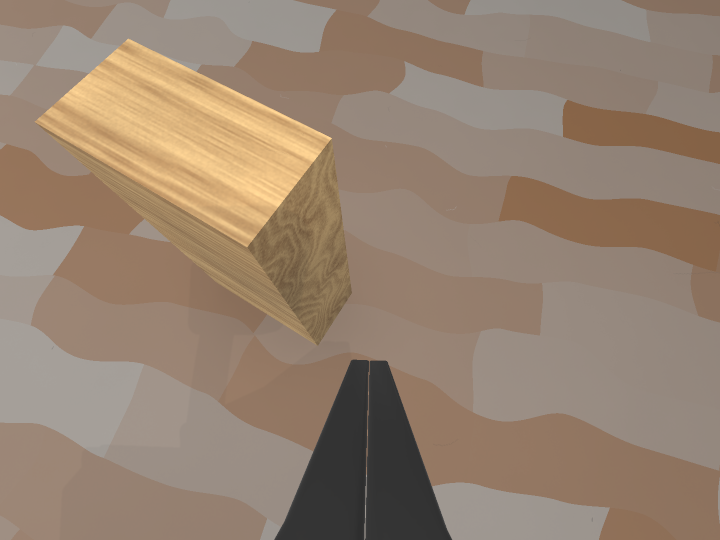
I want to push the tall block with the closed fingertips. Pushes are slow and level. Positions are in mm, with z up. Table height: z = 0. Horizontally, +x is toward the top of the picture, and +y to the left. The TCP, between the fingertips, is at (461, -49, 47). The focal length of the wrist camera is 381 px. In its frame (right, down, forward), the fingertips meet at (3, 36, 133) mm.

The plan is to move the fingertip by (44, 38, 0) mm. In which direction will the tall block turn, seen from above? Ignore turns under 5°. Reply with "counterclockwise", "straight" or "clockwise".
straight

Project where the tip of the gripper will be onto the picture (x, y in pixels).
(272, 258)

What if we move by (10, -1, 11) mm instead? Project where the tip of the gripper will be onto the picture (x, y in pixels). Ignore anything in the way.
(373, 338)

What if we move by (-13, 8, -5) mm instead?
(346, 413)

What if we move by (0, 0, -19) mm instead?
(368, 377)

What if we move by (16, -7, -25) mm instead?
(384, 340)

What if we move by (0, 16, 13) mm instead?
(317, 368)

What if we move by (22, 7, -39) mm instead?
(352, 333)

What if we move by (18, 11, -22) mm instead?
(342, 333)

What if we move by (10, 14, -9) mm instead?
(332, 347)
